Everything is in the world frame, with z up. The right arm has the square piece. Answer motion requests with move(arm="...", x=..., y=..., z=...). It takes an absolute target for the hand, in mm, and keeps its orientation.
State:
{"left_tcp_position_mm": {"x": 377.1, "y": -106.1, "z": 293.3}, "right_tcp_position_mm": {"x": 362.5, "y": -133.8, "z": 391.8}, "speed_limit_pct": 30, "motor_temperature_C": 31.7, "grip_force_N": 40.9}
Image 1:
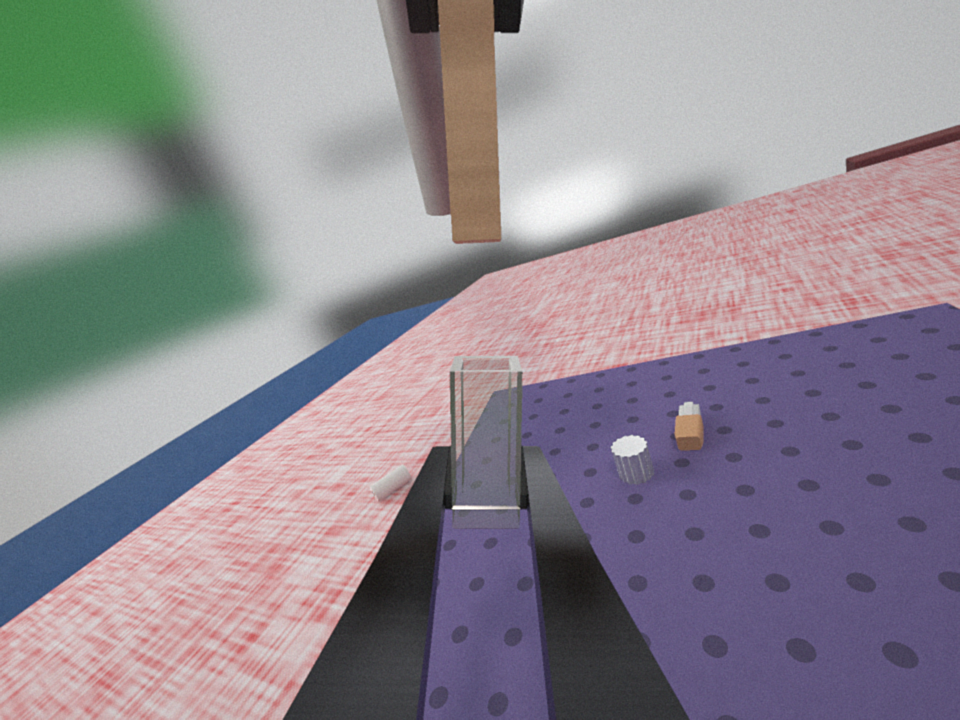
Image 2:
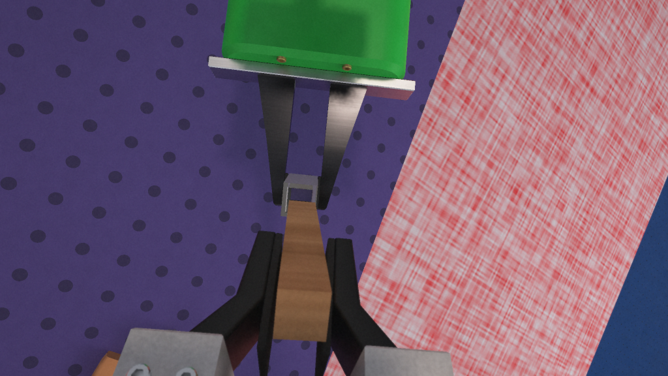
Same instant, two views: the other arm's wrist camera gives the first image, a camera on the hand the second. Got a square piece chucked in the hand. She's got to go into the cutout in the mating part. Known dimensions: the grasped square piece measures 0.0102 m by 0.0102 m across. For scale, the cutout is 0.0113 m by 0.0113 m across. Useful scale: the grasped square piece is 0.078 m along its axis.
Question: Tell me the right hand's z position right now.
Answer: 391.8
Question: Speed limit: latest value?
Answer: 30%
